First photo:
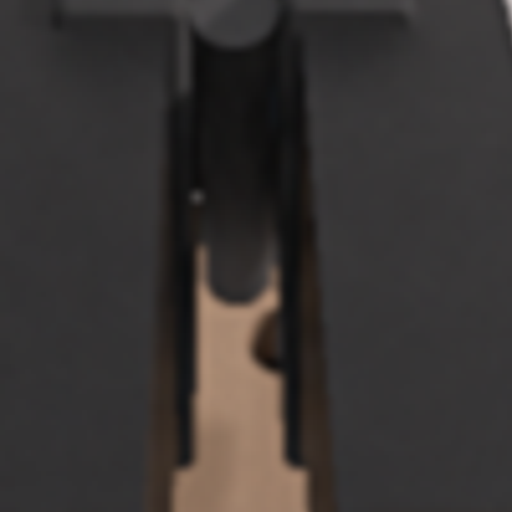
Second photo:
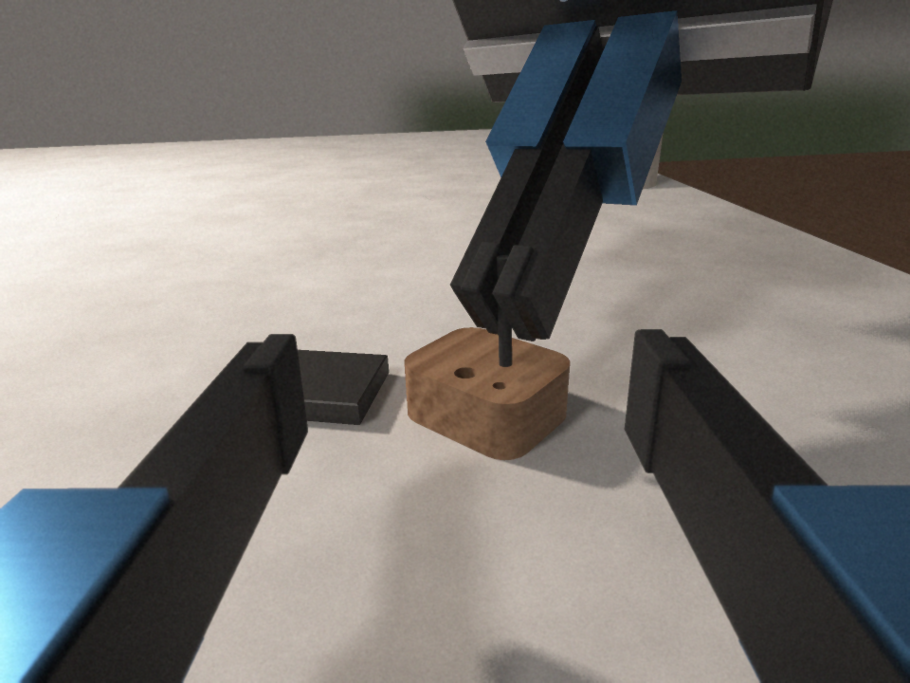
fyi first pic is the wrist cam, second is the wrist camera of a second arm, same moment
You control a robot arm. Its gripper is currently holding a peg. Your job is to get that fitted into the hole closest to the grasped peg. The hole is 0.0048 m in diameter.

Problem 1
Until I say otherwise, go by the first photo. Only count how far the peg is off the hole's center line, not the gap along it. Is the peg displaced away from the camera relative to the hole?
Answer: Yes
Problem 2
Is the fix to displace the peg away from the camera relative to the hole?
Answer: No
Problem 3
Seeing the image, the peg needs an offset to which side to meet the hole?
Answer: The right
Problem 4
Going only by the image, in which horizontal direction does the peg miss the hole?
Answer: Leftward
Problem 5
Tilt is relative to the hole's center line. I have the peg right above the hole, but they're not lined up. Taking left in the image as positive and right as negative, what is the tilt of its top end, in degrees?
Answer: -2.2°
